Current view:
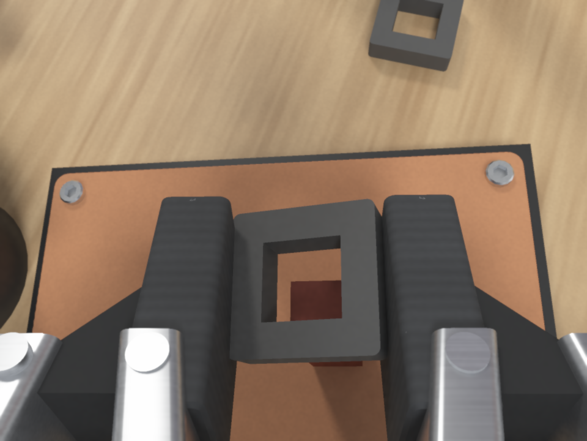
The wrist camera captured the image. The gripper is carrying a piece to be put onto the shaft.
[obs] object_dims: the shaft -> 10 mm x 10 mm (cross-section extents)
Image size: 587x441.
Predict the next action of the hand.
Tilt the piece's rear end 11° right, pivoting on its leading end. Shift the piece 0.9 mm right and 2.7 mm down in the image. Then guide it straight on.

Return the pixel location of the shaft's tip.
(323, 313)

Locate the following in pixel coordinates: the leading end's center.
(313, 288)

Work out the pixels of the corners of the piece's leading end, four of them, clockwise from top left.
(249, 227), (382, 212), (389, 360), (244, 364)

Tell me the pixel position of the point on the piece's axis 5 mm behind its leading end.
(302, 280)

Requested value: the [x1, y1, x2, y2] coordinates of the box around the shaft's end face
[289, 279, 357, 347]

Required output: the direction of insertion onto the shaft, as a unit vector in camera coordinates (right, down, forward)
[0.13, 0.31, 0.94]

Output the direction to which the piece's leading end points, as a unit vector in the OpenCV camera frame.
[0.32, 0.32, 0.89]

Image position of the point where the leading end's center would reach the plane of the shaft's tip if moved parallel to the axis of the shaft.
(317, 295)

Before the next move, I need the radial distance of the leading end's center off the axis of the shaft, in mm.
2.8 mm
